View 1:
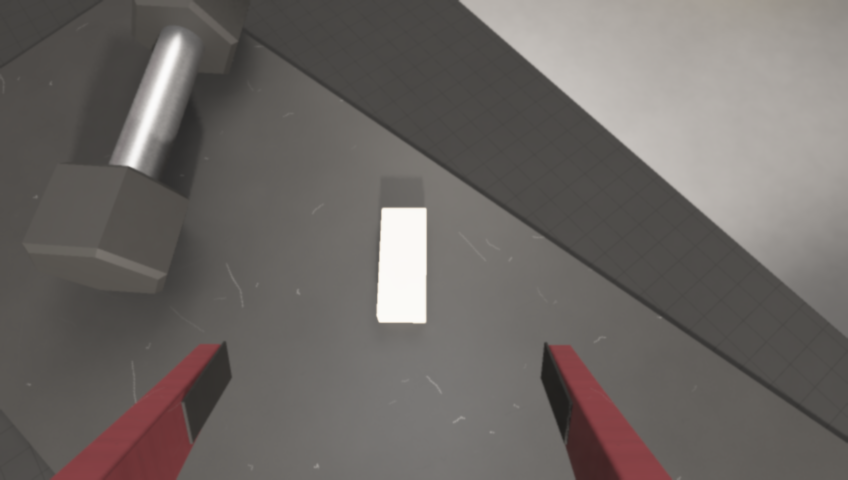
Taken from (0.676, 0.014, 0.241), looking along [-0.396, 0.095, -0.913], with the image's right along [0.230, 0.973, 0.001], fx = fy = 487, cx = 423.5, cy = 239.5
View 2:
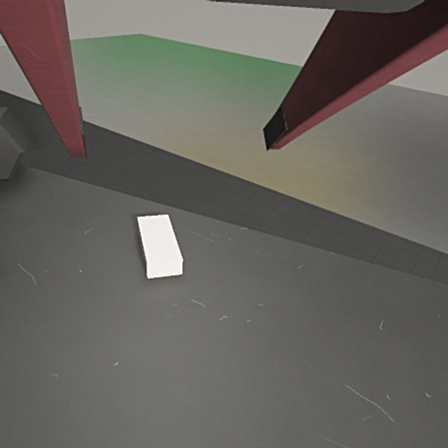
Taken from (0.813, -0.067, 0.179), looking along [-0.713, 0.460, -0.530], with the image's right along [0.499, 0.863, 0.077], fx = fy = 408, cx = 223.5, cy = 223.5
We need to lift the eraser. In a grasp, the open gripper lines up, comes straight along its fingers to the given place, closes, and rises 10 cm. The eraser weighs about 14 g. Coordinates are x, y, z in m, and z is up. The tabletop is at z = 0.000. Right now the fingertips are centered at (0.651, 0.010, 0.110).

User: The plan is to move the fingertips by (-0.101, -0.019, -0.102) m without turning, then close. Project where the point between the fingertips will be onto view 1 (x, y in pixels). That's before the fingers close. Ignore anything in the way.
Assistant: (326, 216)

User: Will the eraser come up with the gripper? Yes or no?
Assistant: No

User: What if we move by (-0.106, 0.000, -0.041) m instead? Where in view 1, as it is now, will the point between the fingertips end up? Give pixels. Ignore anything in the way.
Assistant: (343, 132)

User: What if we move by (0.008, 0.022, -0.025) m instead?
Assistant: (467, 382)
